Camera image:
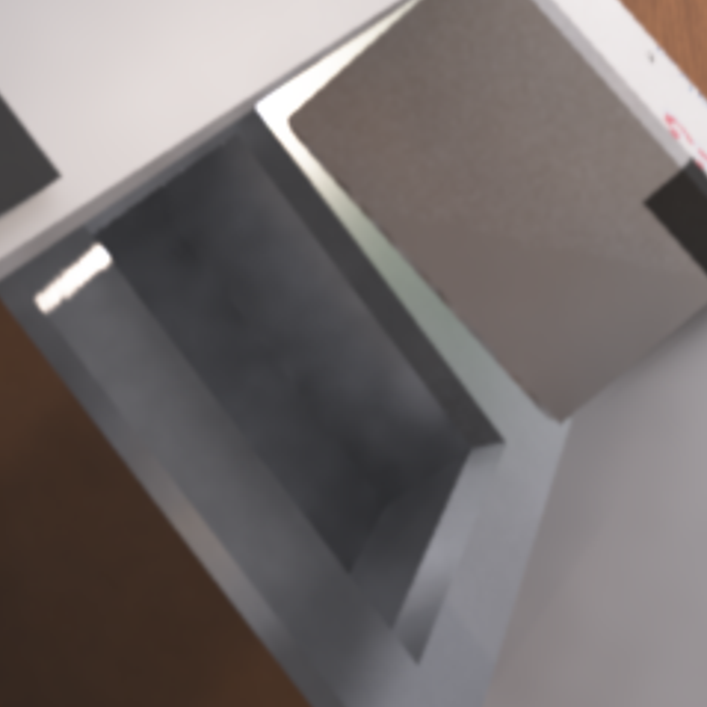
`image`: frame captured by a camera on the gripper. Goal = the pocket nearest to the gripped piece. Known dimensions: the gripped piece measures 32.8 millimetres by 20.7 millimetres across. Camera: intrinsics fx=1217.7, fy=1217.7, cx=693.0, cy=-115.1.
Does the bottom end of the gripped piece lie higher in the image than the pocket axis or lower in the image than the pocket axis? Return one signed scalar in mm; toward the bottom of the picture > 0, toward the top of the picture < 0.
-1.9

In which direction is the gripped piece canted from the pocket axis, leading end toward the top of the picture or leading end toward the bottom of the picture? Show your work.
Leading end at [446, 231]
20 mm back along its center line: [616, 85]
If it were straight, that would be at [630, 105]
The difference has a component of 23.9 px toward the top of the picture
At about 11.71 px/mm, that's 23.9 / 11.71 = 2.0 mm
Its rear end leans asin(2.0 / 20) = 6° that way, so its leading end points toward the bottom of the picture
So: Down

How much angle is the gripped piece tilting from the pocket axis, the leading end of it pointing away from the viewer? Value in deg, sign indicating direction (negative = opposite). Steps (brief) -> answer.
If it were straight, the gripped piece would be seen about 65° from end-on
It's seen about 66° from end-on
Its rear end leans 66 - 65 = 1° away from the viewer, so its leading end points toward the viewer
So: -1

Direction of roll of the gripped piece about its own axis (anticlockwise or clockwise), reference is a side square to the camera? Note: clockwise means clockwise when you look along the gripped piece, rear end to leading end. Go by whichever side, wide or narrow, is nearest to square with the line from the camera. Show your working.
Across its leading end, its midline runs from [328, 100] to [562, 361]
Square to the camera, that would run from [337, 95] to [558, 370]
So it's rolled about 7° anticlockwise
So: Anticlockwise

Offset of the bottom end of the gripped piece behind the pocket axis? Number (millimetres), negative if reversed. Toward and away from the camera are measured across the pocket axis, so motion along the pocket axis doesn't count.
7.8

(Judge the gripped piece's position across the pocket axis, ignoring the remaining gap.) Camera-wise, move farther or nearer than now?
Nearer
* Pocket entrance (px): [322, 344]
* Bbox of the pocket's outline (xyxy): [106, 120, 489, 624]
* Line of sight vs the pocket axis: 58°
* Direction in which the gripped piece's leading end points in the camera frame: [-0.75, 0.65, 0.09]
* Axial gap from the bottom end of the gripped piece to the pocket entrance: 10.6 mm
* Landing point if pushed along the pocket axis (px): [352, 295]
